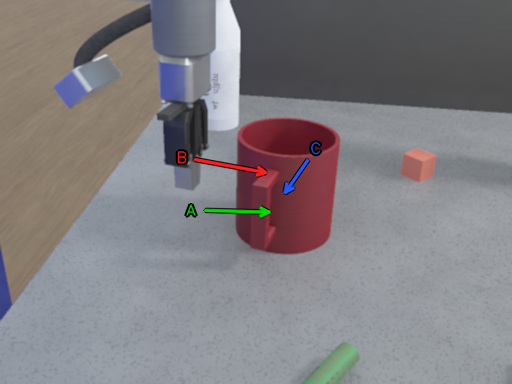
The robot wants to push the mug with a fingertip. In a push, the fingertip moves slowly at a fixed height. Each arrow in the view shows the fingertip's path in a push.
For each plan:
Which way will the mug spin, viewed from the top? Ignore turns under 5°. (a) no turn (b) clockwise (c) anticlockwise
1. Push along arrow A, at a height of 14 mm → b
